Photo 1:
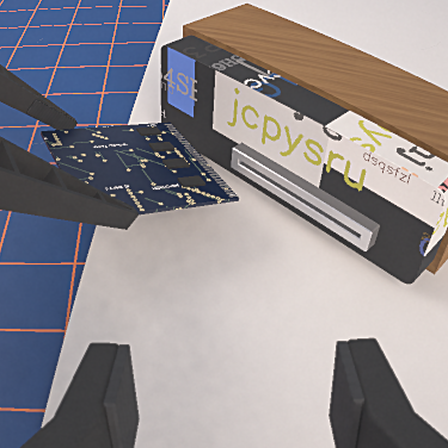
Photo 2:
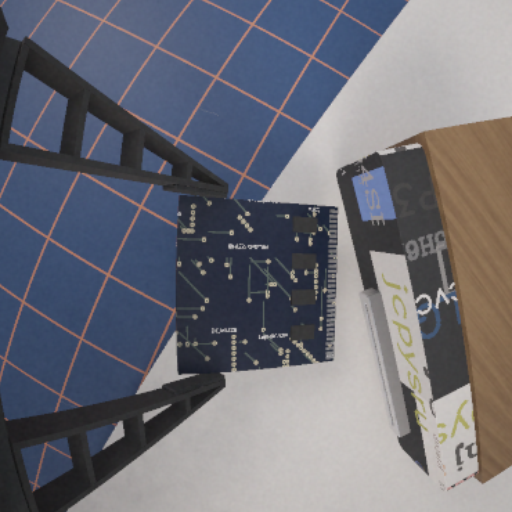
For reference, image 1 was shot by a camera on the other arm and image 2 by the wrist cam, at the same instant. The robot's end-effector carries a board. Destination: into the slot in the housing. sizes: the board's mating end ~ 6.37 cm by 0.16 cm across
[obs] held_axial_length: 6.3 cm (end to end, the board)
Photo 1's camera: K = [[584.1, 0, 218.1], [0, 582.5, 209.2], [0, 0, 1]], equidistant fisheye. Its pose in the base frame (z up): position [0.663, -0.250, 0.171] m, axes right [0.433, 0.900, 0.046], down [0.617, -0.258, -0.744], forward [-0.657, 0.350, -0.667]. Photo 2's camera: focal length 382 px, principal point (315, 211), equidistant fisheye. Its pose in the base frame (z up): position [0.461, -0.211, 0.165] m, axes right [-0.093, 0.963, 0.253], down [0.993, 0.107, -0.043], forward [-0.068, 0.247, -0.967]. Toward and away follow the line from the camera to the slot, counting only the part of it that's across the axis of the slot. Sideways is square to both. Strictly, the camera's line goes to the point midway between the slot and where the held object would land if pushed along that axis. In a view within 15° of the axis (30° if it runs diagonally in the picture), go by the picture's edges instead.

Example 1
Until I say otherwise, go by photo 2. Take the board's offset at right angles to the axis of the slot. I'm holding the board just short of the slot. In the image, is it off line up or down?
up
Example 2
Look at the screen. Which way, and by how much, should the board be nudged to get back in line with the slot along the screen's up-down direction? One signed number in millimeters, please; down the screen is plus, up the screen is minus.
+40.8 mm
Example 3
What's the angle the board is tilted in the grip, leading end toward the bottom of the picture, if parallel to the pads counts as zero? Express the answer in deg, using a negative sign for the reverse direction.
0
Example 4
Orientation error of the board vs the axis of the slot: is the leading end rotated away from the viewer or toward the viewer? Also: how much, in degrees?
Away, 18°
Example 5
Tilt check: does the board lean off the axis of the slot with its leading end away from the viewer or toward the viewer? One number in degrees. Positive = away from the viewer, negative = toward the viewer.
18
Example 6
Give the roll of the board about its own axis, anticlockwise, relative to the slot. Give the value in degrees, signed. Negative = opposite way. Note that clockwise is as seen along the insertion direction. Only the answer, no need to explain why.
0
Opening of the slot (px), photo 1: (295, 197)
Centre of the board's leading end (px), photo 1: (201, 158)
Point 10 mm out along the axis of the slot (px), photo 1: (280, 208)
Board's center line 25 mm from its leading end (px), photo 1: (149, 163)
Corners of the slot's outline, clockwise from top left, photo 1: (239, 160), (358, 234), (357, 238), (239, 164)
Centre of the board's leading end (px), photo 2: (335, 285)
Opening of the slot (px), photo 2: (380, 369)
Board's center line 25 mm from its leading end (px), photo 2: (278, 286)
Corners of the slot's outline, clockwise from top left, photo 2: (364, 304), (366, 305), (393, 425), (391, 424)
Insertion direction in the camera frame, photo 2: [0.94, -0.24, 0.26]
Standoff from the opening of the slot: 10.7 mm
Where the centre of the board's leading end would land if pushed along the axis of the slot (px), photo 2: (359, 277)
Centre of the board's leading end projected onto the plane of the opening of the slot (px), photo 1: (218, 148)
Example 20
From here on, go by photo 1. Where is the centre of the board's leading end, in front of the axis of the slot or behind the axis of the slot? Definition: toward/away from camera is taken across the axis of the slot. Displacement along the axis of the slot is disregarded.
Behind
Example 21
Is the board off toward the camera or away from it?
away
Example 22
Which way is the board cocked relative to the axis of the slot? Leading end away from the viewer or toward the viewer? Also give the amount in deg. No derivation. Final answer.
0°
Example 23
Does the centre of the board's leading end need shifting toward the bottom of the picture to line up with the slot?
Yes
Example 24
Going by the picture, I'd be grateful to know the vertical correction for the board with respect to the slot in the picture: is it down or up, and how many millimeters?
Down, 35.2 mm
